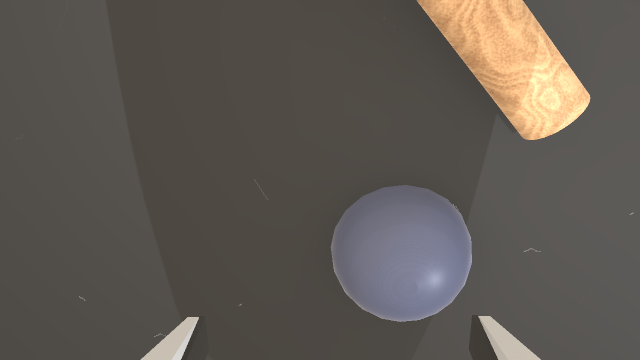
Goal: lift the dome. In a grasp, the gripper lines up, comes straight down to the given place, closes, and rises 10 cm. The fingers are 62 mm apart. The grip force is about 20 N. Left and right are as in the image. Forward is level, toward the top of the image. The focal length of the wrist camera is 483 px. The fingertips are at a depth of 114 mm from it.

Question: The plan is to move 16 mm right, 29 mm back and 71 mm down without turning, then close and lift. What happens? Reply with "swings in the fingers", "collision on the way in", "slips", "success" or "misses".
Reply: collision on the way in

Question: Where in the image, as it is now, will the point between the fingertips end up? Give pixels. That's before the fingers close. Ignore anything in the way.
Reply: (375, 279)
